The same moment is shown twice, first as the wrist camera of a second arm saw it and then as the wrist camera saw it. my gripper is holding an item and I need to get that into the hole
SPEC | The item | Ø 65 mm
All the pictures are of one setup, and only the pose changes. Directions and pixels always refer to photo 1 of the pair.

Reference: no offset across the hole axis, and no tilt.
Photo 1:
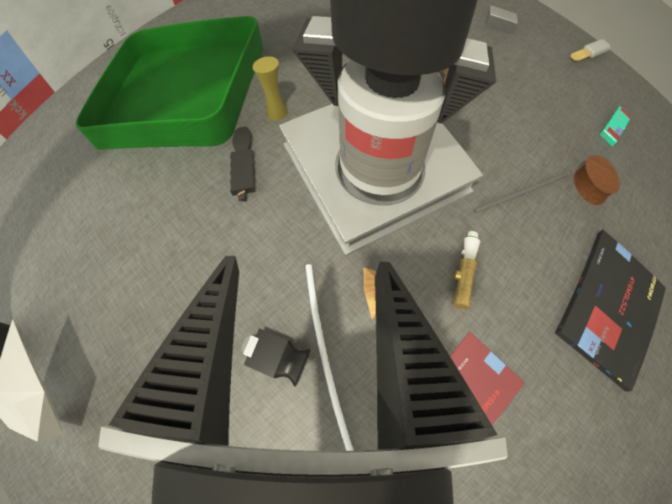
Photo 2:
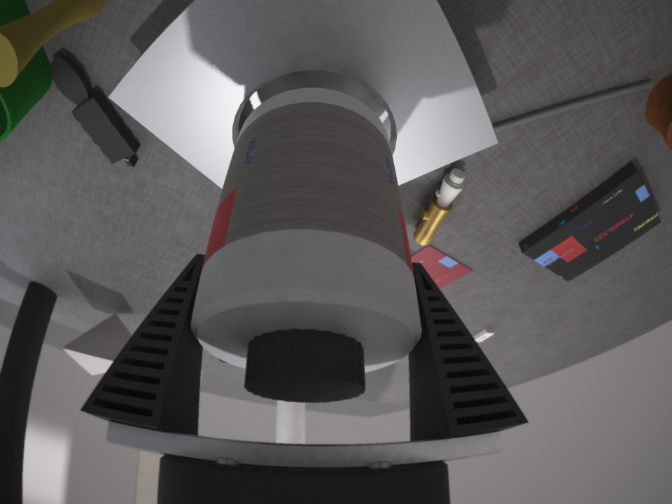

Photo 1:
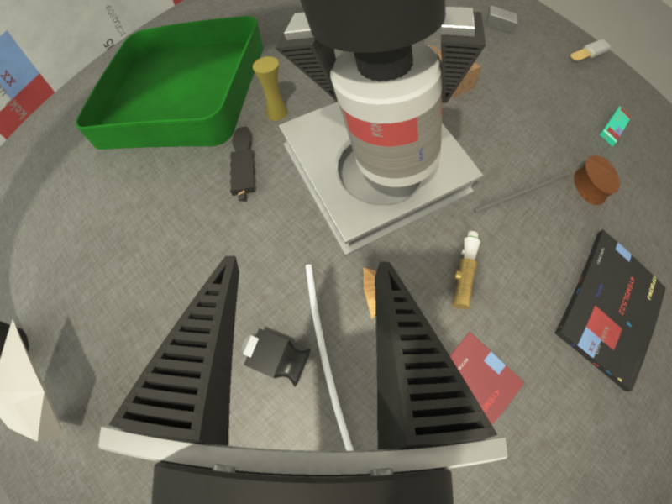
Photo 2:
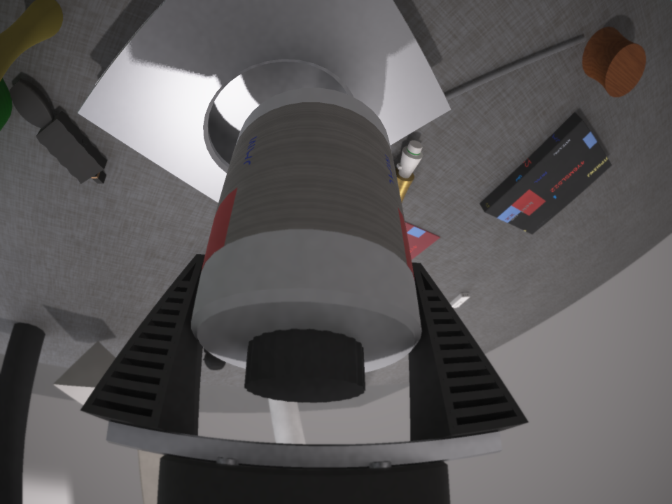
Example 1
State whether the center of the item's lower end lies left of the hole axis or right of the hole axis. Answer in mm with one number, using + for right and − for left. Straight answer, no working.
12
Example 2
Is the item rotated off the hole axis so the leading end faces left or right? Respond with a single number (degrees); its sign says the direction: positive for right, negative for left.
11
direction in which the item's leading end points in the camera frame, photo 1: [0.22, 0.37, 0.90]
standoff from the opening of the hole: 20 mm

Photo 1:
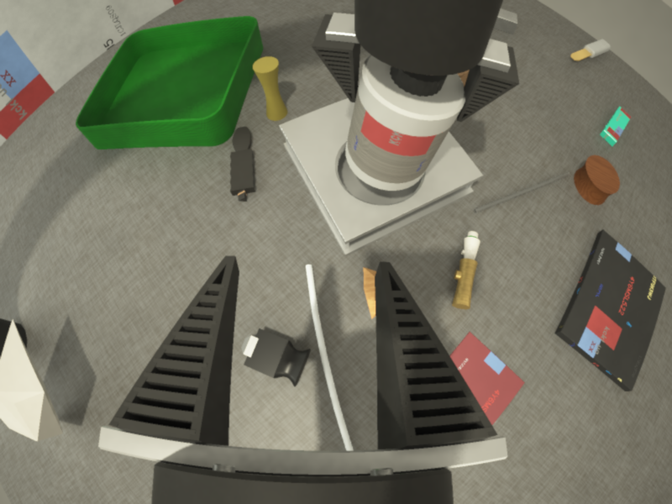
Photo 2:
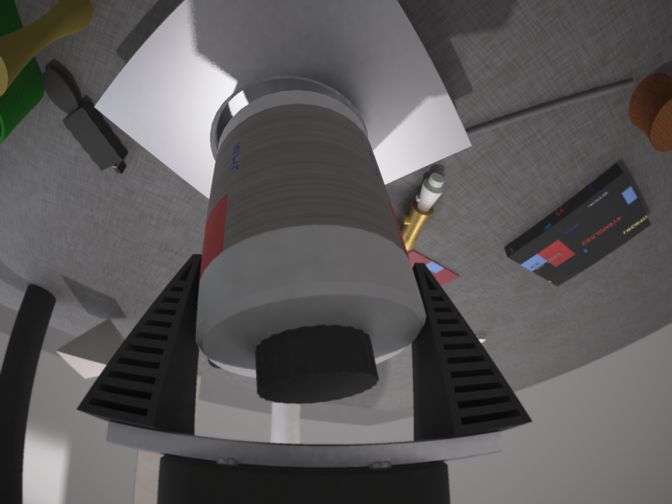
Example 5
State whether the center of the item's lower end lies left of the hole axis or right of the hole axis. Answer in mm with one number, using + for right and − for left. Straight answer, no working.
3
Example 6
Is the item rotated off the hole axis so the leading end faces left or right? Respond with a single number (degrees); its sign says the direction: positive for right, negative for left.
-7
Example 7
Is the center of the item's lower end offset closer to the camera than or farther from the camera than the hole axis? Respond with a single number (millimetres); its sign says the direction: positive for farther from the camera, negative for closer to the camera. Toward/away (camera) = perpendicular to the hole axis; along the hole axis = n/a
3
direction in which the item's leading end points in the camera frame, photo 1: [-0.10, 0.33, 0.94]
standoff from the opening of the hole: 9 mm
